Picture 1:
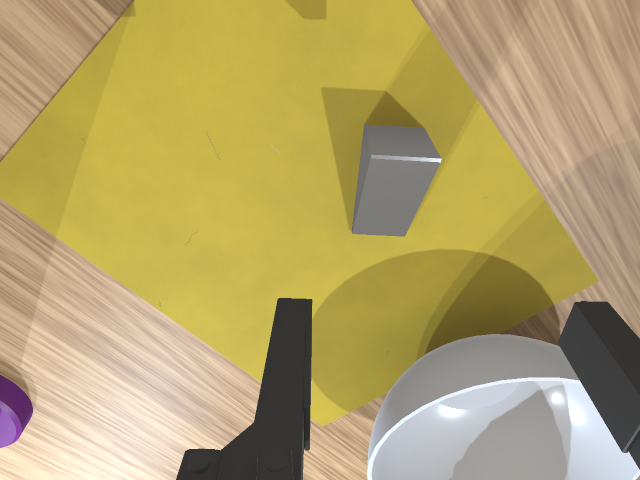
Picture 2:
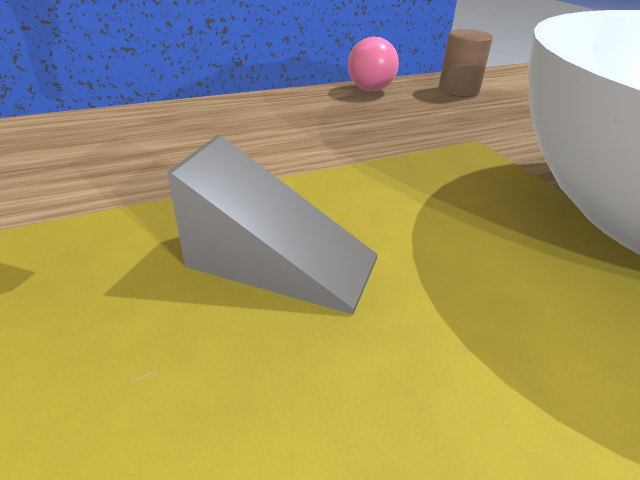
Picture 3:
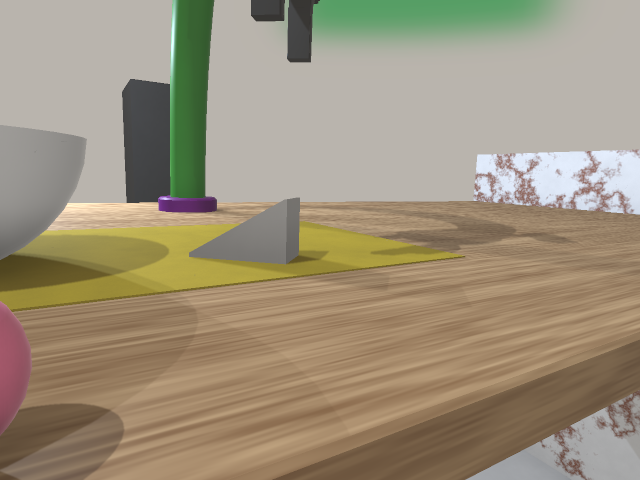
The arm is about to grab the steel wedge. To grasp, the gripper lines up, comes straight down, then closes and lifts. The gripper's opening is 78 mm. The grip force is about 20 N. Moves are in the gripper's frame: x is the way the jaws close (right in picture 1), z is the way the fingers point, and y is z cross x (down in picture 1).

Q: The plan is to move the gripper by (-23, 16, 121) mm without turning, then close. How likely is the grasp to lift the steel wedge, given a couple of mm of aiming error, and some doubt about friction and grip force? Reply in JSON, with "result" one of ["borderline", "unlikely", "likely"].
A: {"result": "unlikely"}

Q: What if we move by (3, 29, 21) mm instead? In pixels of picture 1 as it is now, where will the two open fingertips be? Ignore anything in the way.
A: (321, 337) and (525, 339)

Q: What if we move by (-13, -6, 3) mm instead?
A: (269, 297) and (523, 300)

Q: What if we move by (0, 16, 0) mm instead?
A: (312, 356) and (550, 358)

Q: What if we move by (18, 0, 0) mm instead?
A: (370, 320) and (623, 323)

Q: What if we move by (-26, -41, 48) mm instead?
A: (238, 135) and (463, 138)

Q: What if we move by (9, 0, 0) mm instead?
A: (341, 320) and (595, 323)

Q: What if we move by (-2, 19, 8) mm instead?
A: (305, 343) and (531, 345)
